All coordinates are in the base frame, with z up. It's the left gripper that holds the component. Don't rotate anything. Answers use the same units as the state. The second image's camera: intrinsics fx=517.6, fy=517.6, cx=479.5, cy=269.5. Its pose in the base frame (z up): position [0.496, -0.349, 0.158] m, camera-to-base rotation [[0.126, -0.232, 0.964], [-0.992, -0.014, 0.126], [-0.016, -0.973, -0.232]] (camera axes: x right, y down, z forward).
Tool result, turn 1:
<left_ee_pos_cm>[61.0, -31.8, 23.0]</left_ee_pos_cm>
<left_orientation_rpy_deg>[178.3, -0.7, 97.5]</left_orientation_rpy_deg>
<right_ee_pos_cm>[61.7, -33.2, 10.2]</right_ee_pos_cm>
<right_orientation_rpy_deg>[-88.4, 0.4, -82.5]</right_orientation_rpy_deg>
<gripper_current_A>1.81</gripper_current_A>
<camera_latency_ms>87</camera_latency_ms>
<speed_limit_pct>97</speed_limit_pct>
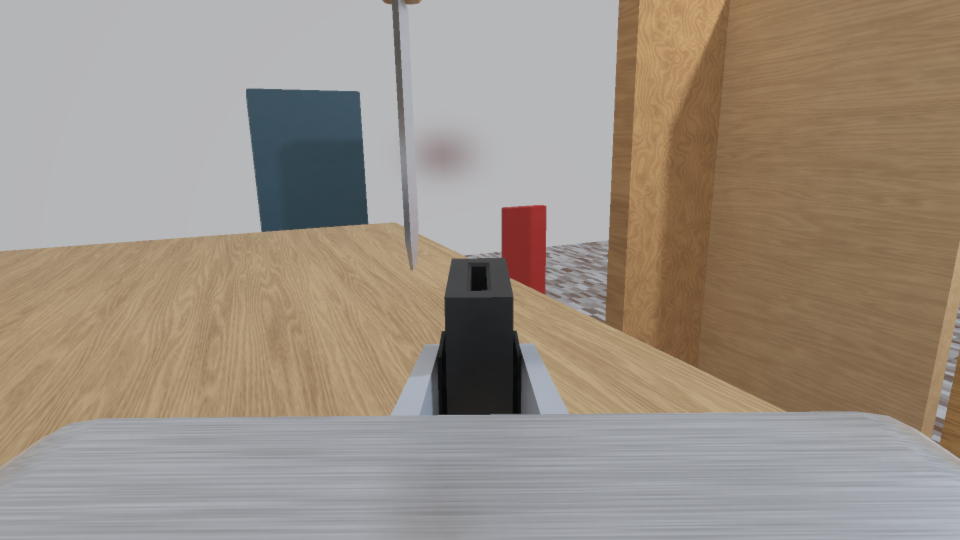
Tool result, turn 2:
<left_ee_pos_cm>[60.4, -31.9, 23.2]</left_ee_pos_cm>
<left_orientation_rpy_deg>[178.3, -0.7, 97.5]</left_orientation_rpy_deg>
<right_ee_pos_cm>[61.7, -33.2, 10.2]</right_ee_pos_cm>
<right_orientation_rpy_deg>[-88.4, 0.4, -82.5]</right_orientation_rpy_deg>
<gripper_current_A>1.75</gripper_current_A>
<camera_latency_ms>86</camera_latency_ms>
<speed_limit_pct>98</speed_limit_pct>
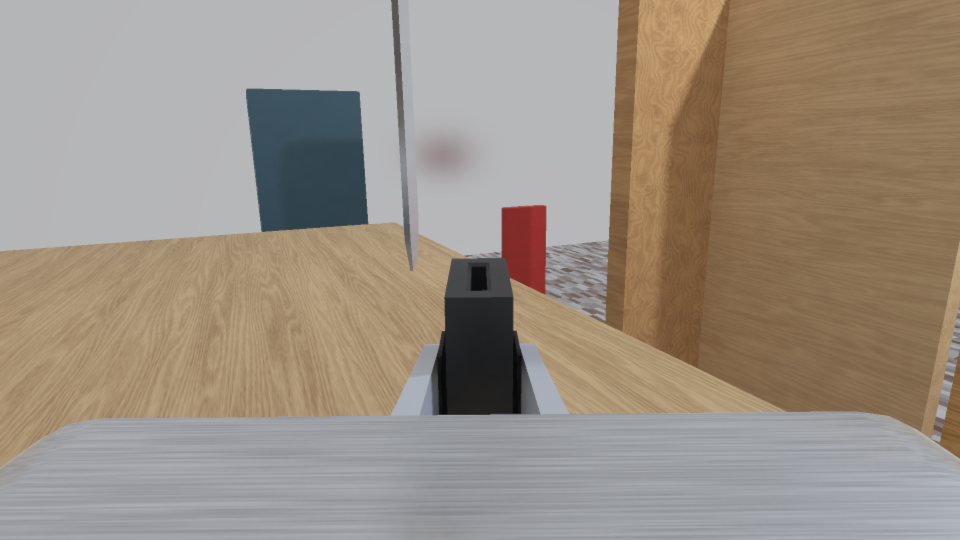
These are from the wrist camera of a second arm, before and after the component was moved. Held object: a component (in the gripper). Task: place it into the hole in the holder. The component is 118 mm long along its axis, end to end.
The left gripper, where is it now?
[60.4, -31.9, 23.2]
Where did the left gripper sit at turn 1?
[61.0, -31.8, 23.0]
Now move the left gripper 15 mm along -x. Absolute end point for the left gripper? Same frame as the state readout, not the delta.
[58.9, -31.9, 23.2]
